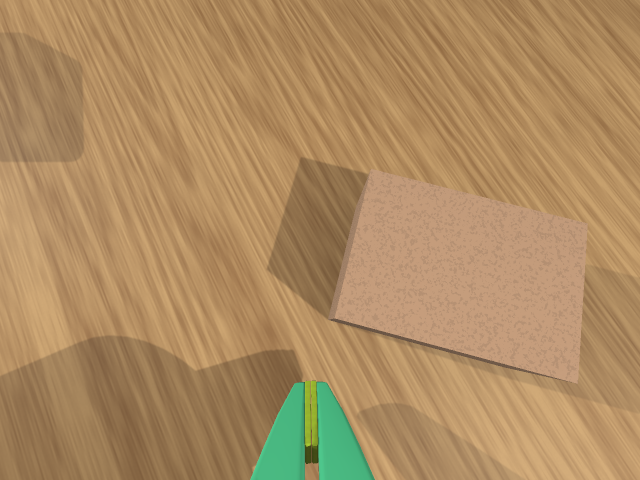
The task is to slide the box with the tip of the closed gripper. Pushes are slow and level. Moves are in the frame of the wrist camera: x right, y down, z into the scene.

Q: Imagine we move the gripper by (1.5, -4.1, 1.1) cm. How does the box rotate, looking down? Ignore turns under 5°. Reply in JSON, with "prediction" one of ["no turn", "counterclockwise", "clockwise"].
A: {"prediction": "clockwise"}

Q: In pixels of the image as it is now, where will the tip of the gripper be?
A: (353, 265)

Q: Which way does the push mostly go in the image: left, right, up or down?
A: up
